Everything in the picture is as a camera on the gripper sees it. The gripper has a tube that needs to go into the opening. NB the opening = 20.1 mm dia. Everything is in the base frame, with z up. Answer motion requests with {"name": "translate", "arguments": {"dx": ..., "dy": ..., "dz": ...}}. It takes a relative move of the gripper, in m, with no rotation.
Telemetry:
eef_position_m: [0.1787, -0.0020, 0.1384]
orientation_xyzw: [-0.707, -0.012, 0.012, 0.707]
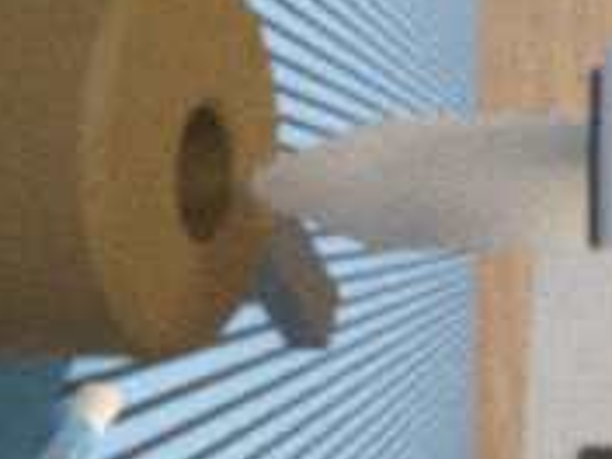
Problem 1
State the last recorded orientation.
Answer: [-0.707, -0.012, 0.012, 0.707]
